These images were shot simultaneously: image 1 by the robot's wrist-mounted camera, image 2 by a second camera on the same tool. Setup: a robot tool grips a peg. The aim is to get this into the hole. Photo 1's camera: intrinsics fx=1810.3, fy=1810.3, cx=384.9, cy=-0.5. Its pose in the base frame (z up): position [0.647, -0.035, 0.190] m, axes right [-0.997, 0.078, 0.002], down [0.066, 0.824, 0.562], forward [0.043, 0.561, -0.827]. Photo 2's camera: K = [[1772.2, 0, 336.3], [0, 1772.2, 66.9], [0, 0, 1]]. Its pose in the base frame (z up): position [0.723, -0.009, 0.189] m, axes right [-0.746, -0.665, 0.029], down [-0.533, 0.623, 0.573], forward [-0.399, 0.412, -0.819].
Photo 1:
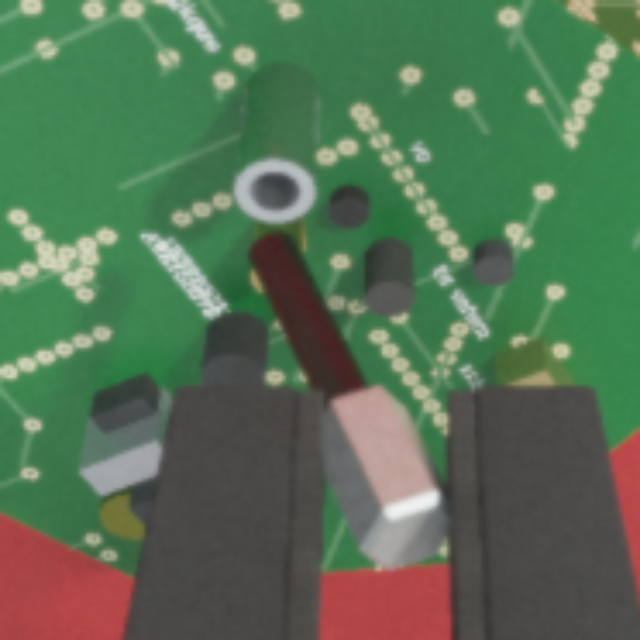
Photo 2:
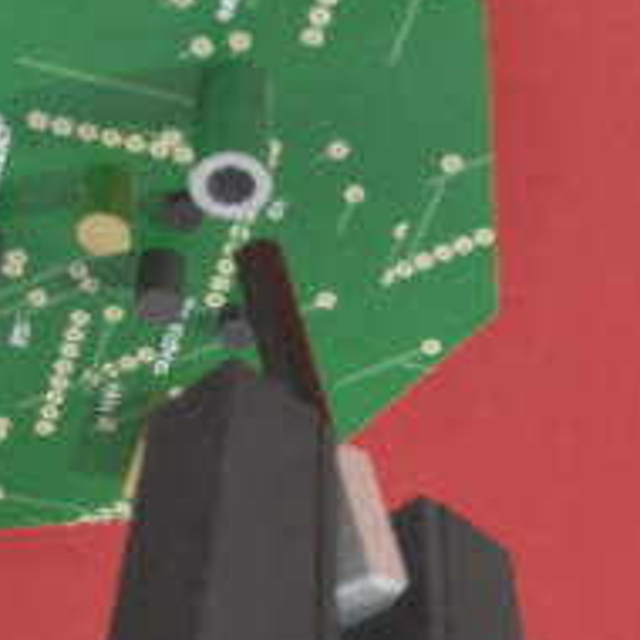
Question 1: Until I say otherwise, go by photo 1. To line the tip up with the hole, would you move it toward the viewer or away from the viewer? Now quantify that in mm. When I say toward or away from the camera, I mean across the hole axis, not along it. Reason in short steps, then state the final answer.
Photo 1: tip at (271, 250), hole at (275, 191)
Photo 2: tip at (256, 253), hole at (230, 185)
Let g be the gap along the axis, d the offset away from photo 1's camera, and s the offset to the right in photo 1
s ≈ 0.1 mm
In photo 1 it looks 4.7 mm out along the axis: 0.65 g + 0.76 d = 4.7
In photo 2 it looks 2.2 mm across the axis (right is positive): -0.74 d + 0.67 s = 2.2
Solving: g = 10.6 mm, d = -2.9 mm
Final answer: 2.9 mm away

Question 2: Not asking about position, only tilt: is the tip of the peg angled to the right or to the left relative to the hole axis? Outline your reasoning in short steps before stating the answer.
Tip at (271, 250)
20 mm back along its center line: (362, 433)
If it were straight, that would be at (257, 443)
The difference has a component of 103.9 px to the right
At about 14.17 px/mm, that's 103.9 / 14.17 = 7.3 mm
Its back end leans asin(7.3 / 20) = 21° that way, so its tip points to the left
Final answer: Left
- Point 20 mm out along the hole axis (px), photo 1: (262, 362)
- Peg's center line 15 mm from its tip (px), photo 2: (304, 420)
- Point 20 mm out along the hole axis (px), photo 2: (225, 353)
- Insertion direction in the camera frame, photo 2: [-0.03, -0.57, 0.82]
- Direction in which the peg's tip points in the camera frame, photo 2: [-0.26, -0.76, 0.60]
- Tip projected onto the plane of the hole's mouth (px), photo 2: (257, 169)
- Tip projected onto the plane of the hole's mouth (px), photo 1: (278, 165)
